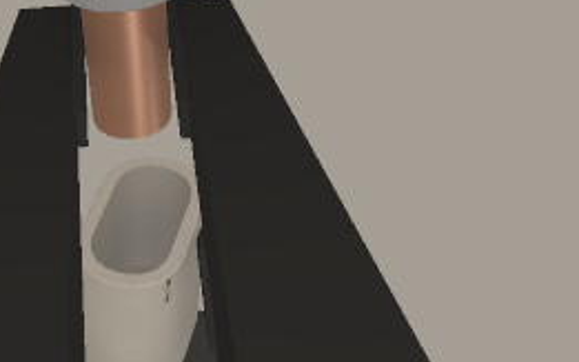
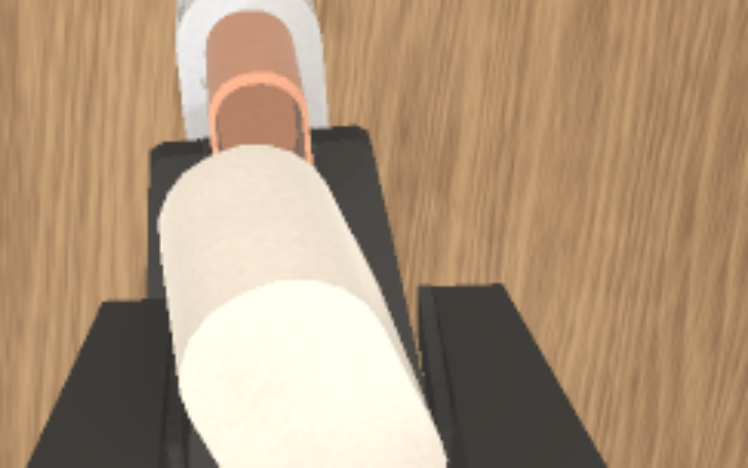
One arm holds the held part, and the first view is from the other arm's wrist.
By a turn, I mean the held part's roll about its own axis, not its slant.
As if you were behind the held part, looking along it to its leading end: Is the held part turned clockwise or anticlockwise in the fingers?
anticlockwise
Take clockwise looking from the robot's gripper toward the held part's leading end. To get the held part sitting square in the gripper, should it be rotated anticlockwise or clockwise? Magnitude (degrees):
clockwise, 23°
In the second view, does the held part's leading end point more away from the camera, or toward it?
away
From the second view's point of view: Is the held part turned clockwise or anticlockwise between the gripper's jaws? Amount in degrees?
anticlockwise, 23°
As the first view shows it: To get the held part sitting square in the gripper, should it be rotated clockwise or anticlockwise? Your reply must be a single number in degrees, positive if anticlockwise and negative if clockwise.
23
